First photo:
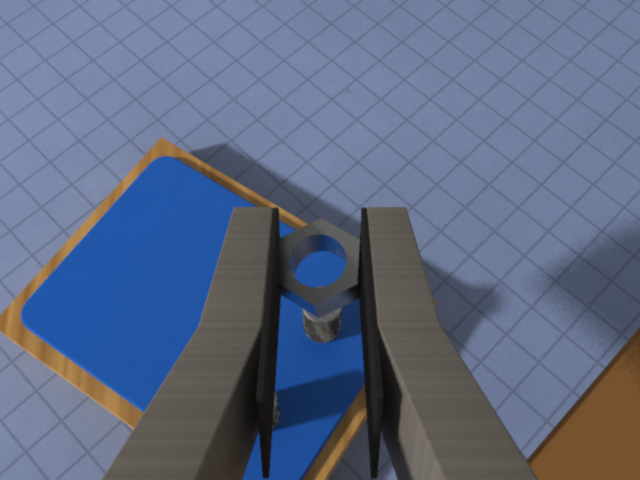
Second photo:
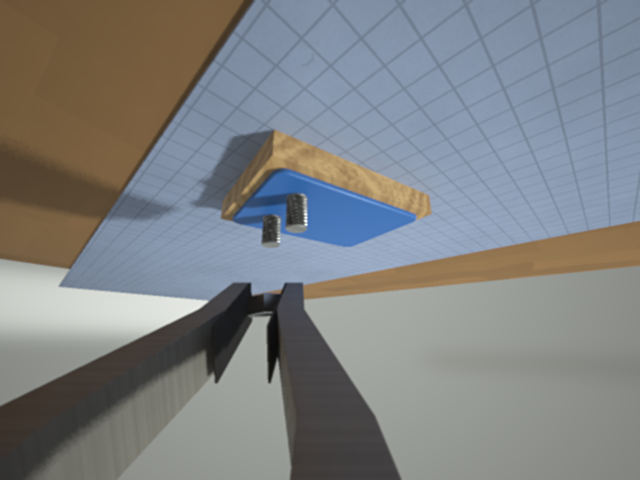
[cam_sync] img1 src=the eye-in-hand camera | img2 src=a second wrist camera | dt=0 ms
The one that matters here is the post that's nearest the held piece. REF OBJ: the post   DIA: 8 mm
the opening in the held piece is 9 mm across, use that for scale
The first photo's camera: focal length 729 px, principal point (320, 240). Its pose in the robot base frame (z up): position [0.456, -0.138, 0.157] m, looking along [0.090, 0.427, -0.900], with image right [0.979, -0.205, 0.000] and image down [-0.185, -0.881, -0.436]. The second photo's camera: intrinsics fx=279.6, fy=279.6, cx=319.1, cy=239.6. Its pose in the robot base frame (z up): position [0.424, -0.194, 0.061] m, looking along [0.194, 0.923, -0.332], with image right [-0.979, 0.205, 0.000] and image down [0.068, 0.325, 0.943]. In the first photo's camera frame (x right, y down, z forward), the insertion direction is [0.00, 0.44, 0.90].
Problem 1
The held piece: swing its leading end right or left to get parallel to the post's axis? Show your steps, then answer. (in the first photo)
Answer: Leading end at (322, 276)
10 mm back along its center line: (315, 252)
If it were straight, that would be at (322, 250)
The difference has a component of 7.2 px left
At about 6.55 px/mm, that's 7.2 / 6.55 = 1.1 mm
Its back end leans asin(1.1 / 10) = 6° that way, so its leading end points right
So: left
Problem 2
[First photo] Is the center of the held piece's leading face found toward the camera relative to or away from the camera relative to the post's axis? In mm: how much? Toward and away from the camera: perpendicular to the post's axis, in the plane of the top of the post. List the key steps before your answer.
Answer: The first photo: leading end at (322, 276), post at (322, 304)
The second photo: leading end at (265, 296), post at (270, 245)
Let g be the gap along the axis, d the offset away from the first photo's camera, and s the offset to the right in the first photo
s ≈ 0.0 mm
In the first photo it looks 4.6 mm out along the axis: 0.36 g + 0.93 d = 4.6
In the second photo it looks 19.7 mm out along the axis: 0.95 g + 0.3 d + 0.05 s = 19.7
Solving: g = 21.8 mm, d = -3.5 mm
So: toward, 3.5 mm
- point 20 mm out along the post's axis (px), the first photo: (322, 261)
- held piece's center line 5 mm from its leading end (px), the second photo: (266, 309)
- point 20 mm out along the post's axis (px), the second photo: (267, 293)
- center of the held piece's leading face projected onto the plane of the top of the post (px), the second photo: (269, 243)
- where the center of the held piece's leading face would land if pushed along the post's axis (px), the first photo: (322, 320)
